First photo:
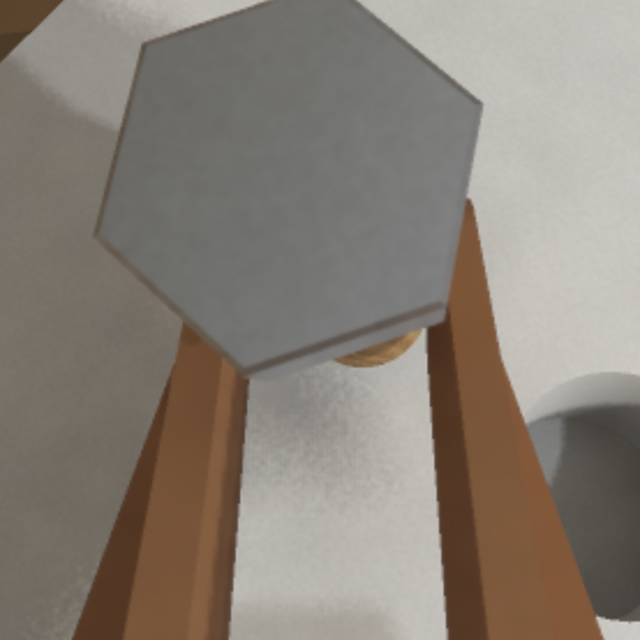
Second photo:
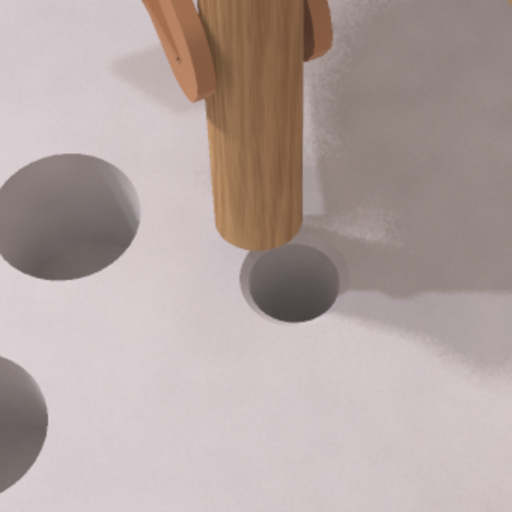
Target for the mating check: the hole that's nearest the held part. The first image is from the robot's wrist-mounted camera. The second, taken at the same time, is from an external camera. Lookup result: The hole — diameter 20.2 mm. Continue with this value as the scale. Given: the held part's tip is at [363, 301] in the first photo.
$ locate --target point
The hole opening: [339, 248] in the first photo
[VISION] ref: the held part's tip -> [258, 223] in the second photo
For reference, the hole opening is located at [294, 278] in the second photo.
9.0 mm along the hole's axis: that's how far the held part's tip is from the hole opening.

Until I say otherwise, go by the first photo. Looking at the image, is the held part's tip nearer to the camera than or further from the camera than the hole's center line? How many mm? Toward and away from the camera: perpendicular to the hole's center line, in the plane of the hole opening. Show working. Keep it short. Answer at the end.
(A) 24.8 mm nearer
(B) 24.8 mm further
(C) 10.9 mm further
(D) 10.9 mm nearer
The first photo: tip at [363, 301], hole at [339, 248]
The second photo: tip at [258, 223], hole at [294, 278]
Let g be the gap along the axis, d the offset away from the first photo's camera, and s the offset to the right in the first photo
s ≈ 3.7 mm
In the first photo it looks -7.7 mm out along the axis: 0.31 g + 0.95 d - 0.03 s = -7.7
In the second photo it looks 11.7 mm out along the axis: 0.51 g - 0.78 d - 0.37 s = 11.7
Solving: g = 8.9 mm, d = -10.9 mm
Final answer: D

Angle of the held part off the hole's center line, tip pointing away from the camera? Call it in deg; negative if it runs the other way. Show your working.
If it were straight, the held part would be seen about 16° from end-on
It's seen about 6° from end-on
Its top leans 16 - 6 = 10° nearer to the camera, so its tip points further from the camera
Final answer: 10

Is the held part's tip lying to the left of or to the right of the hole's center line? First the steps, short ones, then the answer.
Tip at [363, 301], hole at [339, 248]
Gap along the axis ≈ 9.0 mm
Pushed straight in, it lands at [362, 317]
Its miss has a component of 24.2 px to the right
Scale that way ≈ 6.5 px/mm
Offset = 24.2 / 6.5 = 3.7 mm
Final answer: right

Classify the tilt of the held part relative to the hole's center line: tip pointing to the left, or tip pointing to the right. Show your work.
Tip at [363, 301]
50 mm back along its center line: [337, 256]
If it were straight, that would be at [369, 172]
The difference has a component of 30.8 px to the left
At about 9.59 px/mm, that's 30.8 / 9.59 = 3.2 mm
Its top leans asin(3.2 / 50) = 4° that way, so its tip points to the right
Final answer: right
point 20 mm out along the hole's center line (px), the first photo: [338, 204]
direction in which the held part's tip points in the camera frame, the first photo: [0.06, 0.24, 0.97]
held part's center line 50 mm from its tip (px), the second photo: [251, 30]
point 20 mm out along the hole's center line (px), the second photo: [295, 228]
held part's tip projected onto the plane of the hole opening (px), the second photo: [259, 245]

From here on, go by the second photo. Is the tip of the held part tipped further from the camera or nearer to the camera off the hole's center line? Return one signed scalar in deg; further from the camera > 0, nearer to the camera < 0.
-11

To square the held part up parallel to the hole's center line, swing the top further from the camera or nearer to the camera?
nearer
